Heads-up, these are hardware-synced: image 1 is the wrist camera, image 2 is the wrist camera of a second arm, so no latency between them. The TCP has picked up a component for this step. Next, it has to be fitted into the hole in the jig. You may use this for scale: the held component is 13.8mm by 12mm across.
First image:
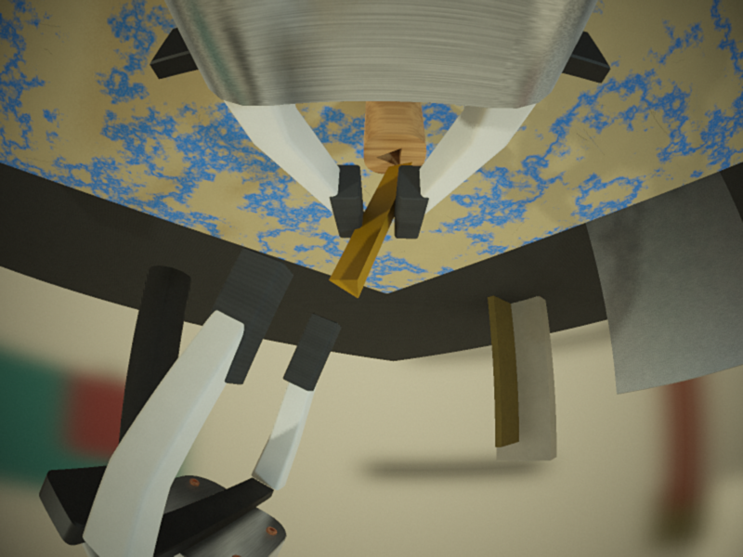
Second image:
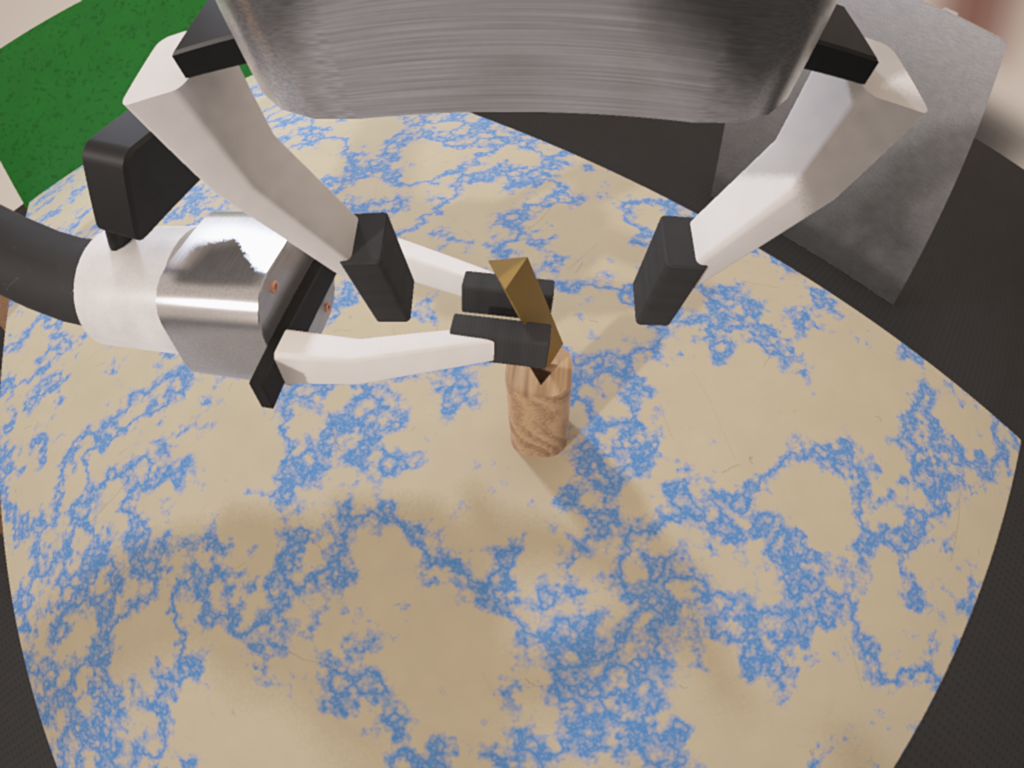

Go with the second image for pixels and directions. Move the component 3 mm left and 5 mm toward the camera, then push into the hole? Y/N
No. Swing the component's back end 11 deg right and 18 deg away from the camera, pivoting on its tip. Then make that move, and guide it straight in.
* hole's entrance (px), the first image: (392, 157)
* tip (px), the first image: (403, 170)
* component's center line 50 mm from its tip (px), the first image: (368, 242)
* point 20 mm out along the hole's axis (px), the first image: (393, 188)
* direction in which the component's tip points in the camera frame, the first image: [0.34, -0.79, 0.50]
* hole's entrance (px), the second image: (542, 370)
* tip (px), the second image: (548, 352)
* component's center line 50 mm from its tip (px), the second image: (522, 300)
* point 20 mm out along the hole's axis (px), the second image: (542, 341)
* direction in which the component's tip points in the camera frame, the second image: [0.25, 0.33, 0.91]
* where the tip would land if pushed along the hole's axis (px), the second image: (548, 361)
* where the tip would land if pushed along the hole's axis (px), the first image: (402, 160)

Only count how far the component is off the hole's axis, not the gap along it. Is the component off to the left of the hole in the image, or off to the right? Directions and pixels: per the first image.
It's off to the right.

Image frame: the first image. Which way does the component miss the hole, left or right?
right
